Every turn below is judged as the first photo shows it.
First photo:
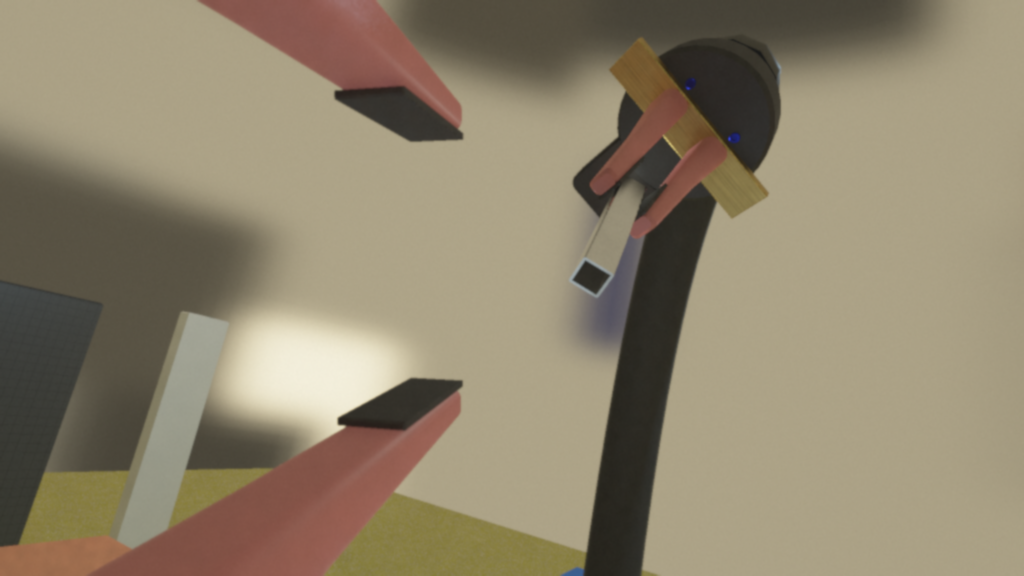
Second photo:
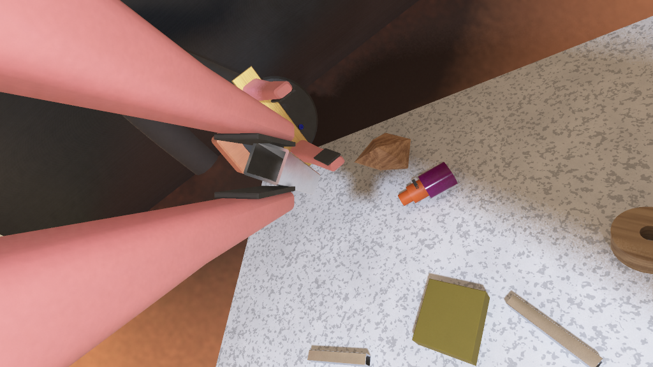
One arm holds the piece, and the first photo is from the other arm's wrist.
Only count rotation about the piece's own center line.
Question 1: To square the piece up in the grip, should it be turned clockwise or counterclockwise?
clockwise
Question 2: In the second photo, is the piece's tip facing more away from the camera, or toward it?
away
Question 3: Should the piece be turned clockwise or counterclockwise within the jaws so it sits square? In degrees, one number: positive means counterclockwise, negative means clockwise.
-17
